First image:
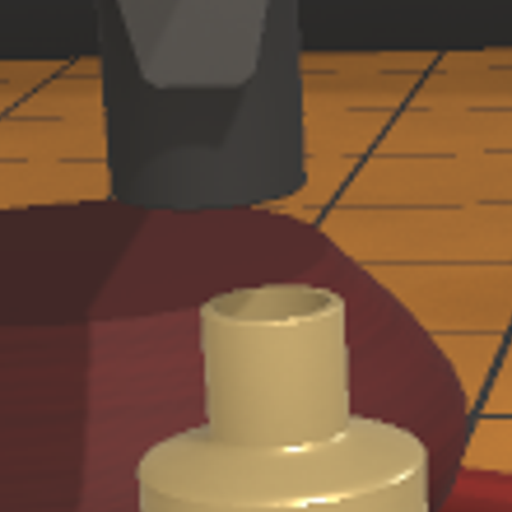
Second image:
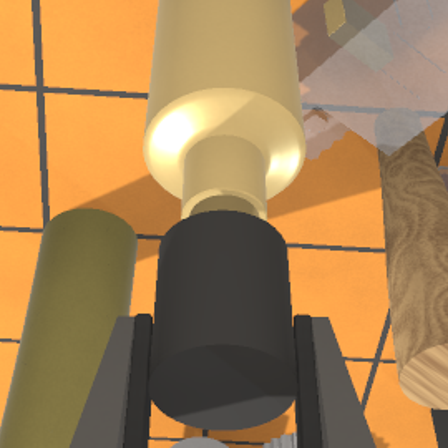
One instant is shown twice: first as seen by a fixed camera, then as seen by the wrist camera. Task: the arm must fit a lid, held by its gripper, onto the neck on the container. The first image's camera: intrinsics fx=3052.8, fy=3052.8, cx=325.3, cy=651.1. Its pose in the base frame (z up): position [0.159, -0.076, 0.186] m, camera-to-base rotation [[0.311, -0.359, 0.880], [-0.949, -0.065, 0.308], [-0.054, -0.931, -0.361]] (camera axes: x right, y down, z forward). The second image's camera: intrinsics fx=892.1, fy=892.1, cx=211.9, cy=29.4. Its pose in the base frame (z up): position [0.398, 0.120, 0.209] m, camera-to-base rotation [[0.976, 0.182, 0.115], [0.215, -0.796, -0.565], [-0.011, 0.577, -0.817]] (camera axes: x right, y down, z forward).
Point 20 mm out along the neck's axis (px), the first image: (258, 91)
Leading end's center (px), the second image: (223, 253)
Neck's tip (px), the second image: (224, 219)
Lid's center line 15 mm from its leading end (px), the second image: (222, 345)
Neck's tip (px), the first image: (271, 303)
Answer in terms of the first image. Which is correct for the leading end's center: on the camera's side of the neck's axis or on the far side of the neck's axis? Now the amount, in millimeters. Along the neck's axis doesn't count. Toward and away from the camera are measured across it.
0.5 mm to the far side
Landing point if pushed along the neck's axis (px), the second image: (223, 195)
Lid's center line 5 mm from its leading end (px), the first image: (205, 135)
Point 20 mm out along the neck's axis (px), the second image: (224, 329)
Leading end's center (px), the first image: (208, 188)
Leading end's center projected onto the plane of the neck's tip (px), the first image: (216, 305)
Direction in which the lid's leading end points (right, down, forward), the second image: [0.01, -0.58, 0.81]
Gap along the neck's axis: 11.2 mm
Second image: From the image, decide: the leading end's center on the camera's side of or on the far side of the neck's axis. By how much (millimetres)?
5.2 mm to the camera's side
